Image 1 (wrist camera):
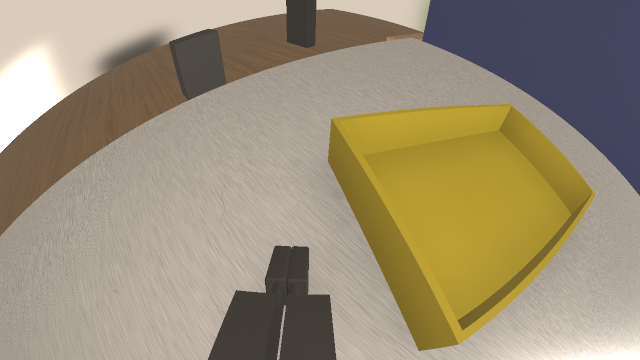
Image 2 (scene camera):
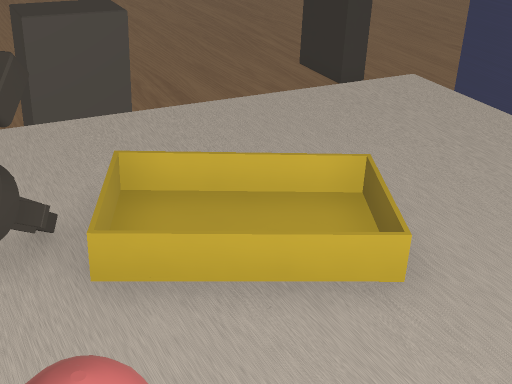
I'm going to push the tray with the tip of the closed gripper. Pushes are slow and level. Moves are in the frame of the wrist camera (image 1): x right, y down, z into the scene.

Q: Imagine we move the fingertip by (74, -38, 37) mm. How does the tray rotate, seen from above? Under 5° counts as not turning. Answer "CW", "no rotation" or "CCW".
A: CW

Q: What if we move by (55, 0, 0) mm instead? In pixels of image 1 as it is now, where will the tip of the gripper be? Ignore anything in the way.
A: (397, 255)

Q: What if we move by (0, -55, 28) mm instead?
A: (296, 155)

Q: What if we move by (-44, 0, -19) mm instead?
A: (198, 264)

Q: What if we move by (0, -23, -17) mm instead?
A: (286, 220)

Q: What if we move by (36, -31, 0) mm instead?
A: (362, 198)

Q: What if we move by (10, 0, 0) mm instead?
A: (311, 258)
